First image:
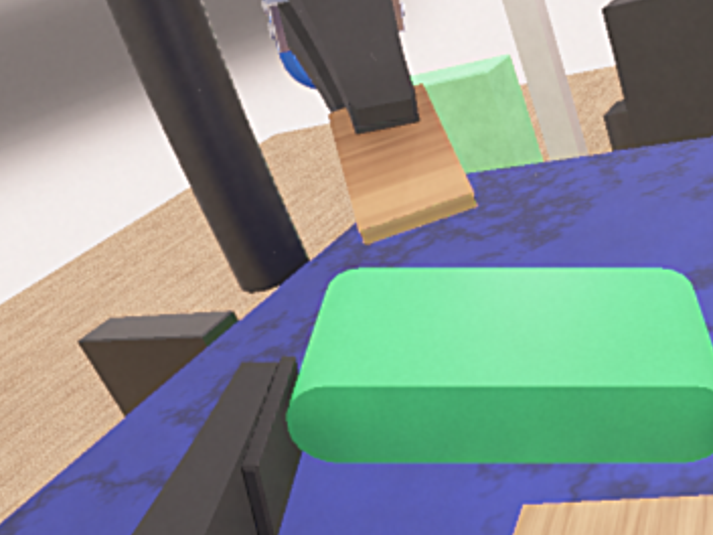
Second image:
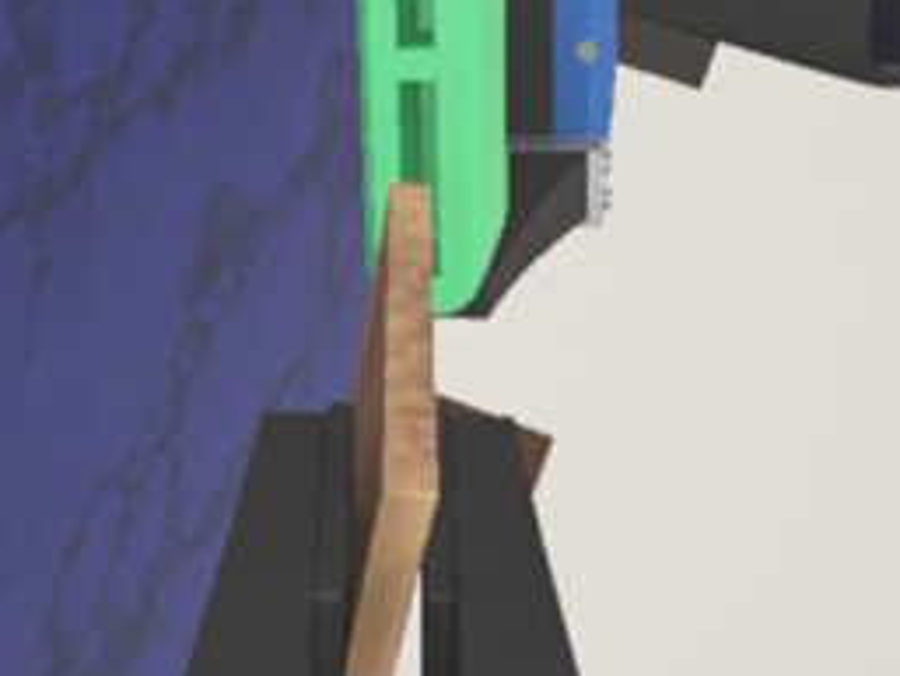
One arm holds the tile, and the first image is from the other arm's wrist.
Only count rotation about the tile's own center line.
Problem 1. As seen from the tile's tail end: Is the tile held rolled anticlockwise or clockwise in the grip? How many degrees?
8.3° clockwise
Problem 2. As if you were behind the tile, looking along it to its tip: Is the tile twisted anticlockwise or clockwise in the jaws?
clockwise
